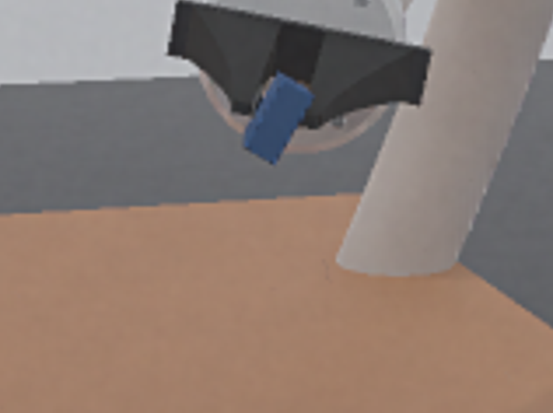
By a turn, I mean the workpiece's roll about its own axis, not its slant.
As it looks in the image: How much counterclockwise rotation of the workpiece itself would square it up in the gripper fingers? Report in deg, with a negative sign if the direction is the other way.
19
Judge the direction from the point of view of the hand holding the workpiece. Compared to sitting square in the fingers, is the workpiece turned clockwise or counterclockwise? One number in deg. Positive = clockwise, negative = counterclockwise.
-19
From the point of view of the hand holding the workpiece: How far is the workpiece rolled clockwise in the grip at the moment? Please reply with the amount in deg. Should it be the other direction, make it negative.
-19
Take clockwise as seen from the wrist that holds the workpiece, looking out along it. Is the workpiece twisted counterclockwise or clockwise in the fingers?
counterclockwise
